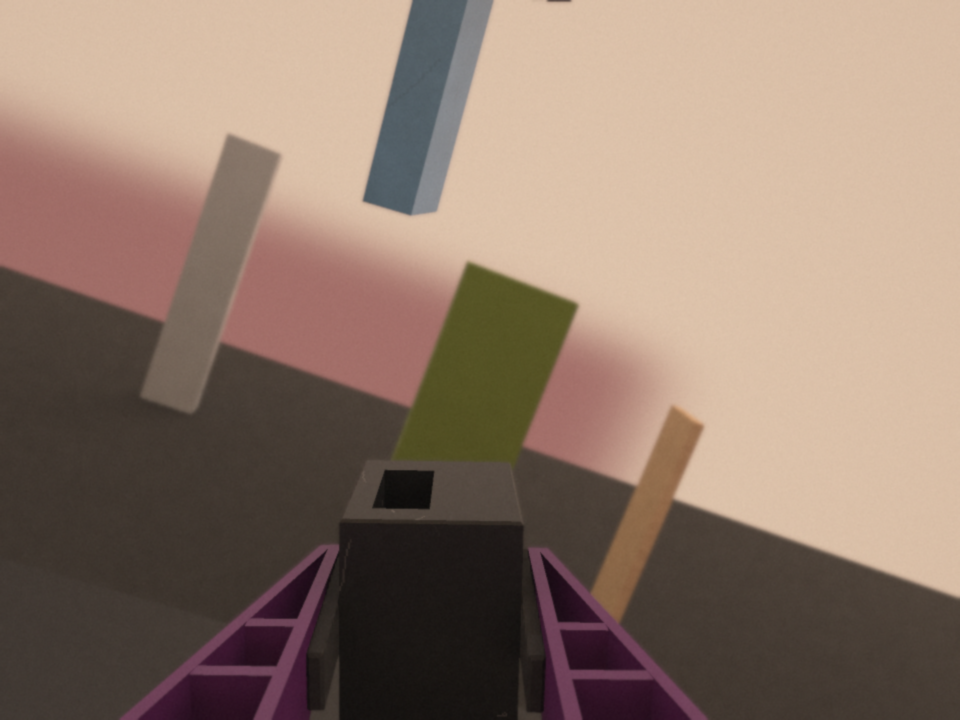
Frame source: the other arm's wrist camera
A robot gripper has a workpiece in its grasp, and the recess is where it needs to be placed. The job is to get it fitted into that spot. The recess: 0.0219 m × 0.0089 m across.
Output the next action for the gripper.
Swing the workpiece's rear end 14 degrees to the left and 6 degrees further from the camera, pivoting on its tip. Turn it 7 degrees anticlockwise, as seen from its rear end. Shift the workpiece 0.9 mm to the right and 17.0 mm further from the camera. Then slide it straight in.
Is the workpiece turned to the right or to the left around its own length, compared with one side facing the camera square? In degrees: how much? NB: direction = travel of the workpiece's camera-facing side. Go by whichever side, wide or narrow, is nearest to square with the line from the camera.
11 degrees left
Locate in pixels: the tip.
(402, 207)
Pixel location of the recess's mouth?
(405, 488)
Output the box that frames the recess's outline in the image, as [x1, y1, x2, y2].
[371, 469, 434, 509]
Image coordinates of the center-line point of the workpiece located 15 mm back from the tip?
(430, 98)
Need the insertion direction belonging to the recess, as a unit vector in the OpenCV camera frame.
[-0.02, 0.99, 0.14]
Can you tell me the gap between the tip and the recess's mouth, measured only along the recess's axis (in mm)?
45.1
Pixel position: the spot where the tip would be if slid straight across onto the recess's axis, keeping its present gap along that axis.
(408, 211)
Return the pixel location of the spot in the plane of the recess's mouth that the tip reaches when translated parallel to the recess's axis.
(399, 522)
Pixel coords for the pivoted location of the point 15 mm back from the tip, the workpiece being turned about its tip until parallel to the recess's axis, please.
(403, 94)
